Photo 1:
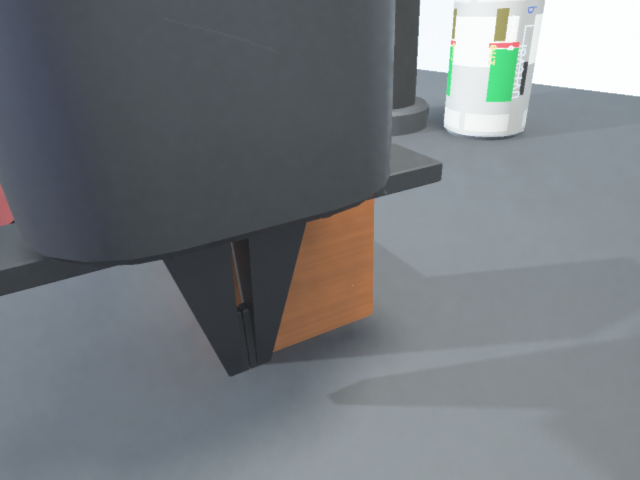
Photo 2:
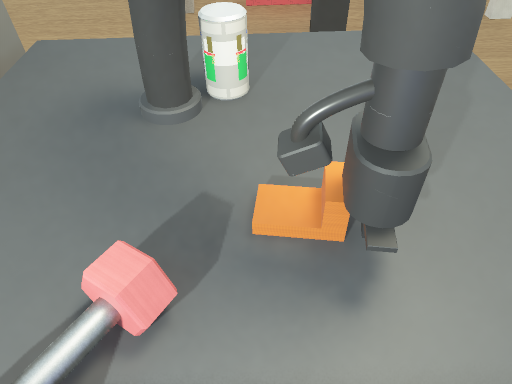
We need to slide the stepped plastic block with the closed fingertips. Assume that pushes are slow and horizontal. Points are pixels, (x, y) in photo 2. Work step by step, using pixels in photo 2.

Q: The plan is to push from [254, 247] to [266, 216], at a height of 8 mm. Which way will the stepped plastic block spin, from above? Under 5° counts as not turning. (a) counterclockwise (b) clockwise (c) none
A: Center of mass: [312, 205]
Looking along the push, its line passes 42 mm left of the center of mass.
Pushing on the left turns it clockwise.
Answer: b
